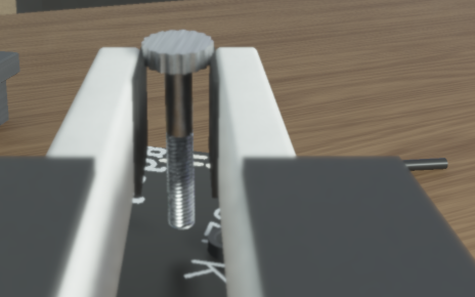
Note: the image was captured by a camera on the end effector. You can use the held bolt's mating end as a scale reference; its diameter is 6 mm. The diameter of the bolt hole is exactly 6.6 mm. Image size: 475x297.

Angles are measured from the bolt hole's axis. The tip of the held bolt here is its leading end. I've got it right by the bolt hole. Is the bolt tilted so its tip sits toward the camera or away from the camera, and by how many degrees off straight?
Tip away from the camera, 7°
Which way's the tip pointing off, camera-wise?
Away from the camera.
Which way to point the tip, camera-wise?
Toward the camera.
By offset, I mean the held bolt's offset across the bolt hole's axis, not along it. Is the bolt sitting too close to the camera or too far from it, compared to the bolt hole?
Too far
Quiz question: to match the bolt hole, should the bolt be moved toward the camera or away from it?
Toward it
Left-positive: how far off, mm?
11 mm
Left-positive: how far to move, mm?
-11 mm
